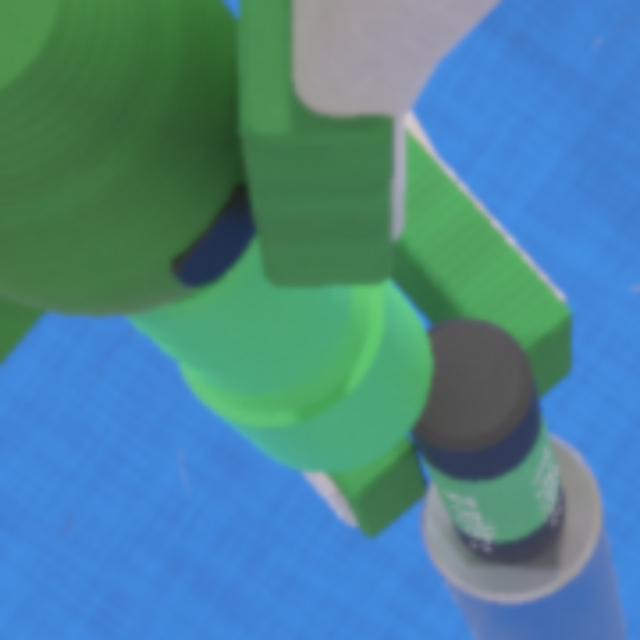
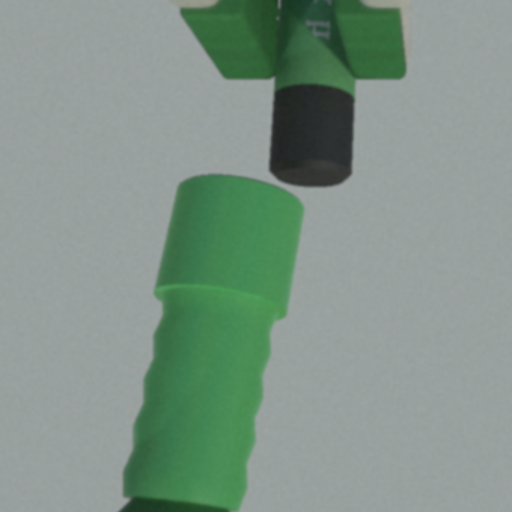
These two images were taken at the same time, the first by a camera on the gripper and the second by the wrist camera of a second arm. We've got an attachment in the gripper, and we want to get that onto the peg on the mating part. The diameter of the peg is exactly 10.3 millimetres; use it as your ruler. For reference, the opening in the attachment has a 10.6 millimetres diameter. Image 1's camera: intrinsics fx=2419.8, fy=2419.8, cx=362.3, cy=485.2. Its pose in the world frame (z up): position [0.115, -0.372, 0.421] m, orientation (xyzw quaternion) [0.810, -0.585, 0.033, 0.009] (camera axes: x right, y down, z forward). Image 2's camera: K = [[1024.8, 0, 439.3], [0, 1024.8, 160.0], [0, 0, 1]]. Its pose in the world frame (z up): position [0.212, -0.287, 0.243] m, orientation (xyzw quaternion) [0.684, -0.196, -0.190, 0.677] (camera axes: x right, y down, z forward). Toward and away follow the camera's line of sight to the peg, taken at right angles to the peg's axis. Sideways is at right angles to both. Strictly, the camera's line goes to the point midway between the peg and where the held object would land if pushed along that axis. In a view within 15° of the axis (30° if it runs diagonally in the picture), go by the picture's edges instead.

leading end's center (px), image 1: (332, 374)
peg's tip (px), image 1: (462, 381)
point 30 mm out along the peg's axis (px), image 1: (414, 247)
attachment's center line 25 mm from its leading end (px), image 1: (218, 260)
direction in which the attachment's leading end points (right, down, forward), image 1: [0.27, 0.24, 0.93]
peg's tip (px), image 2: (310, 178)
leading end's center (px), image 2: (241, 198)
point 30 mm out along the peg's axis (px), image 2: (297, 428)
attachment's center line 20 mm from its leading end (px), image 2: (208, 367)
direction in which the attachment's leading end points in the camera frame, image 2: [0.11, -0.91, 0.39]
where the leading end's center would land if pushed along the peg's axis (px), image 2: (244, 164)
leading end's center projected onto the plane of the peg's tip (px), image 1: (340, 390)
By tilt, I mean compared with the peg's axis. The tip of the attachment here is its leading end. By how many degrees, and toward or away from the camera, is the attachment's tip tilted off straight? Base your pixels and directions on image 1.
4.0 degrees, toward the camera.
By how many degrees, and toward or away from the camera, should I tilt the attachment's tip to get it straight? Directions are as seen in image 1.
4.0 degrees, away from the camera.
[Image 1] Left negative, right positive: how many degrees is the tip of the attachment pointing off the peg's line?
6.9°
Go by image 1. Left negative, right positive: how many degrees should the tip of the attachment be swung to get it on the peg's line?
-6.9°
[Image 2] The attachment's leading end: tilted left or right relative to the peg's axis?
right
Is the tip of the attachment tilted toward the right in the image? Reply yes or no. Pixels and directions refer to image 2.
yes
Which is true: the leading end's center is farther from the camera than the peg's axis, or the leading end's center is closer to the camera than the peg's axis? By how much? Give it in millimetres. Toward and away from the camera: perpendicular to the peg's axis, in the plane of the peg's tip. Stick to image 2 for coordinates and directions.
4.2 mm closer
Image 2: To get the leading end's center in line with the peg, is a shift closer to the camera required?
no
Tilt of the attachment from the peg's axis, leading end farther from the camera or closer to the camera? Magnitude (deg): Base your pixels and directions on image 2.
4.9° farther
